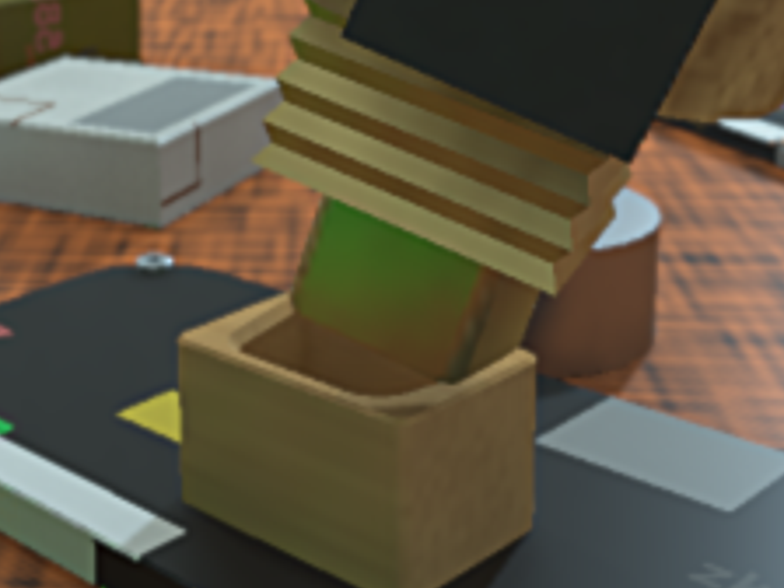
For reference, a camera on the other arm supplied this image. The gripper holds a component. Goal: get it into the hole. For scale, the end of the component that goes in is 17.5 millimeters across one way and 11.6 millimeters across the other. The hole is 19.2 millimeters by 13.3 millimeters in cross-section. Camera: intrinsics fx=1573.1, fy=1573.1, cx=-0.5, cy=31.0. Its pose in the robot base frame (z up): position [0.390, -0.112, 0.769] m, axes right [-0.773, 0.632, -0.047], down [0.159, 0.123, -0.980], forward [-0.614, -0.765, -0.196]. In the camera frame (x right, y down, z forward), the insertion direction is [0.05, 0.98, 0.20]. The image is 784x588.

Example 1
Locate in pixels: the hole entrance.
[351, 344]
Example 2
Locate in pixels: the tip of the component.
[390, 325]
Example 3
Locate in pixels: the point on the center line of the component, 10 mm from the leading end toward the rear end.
[430, 210]
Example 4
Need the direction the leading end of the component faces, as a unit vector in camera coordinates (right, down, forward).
[-0.22, 0.92, 0.32]
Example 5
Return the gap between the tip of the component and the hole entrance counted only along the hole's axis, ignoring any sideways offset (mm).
4.9
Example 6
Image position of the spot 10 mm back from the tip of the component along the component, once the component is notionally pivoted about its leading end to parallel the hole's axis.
[390, 200]
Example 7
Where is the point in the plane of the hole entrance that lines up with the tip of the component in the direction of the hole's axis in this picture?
[390, 384]
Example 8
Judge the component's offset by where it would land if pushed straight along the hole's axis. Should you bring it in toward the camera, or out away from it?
Out away from it
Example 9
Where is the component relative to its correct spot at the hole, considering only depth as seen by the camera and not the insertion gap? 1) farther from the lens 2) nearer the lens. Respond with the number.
2
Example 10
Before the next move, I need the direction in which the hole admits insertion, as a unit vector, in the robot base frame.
[0.00, 0.00, -1.00]
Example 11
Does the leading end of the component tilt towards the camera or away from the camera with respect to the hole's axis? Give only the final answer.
Away
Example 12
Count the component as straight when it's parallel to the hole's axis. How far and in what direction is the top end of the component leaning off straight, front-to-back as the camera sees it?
4° toward the camera
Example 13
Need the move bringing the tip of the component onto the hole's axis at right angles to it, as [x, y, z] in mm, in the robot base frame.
[-4.1, -7.0, 0.0]
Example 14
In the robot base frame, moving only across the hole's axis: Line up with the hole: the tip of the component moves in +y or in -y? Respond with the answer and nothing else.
-y
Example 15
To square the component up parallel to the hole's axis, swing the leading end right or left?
Right
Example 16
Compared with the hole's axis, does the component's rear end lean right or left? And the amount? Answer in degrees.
17 deg right
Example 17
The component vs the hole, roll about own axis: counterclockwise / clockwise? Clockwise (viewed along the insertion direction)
Counterclockwise
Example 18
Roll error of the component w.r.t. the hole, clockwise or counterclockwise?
Counterclockwise
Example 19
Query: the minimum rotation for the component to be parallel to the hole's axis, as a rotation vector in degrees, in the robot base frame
[16, 7, 0]
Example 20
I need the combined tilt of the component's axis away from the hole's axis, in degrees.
17
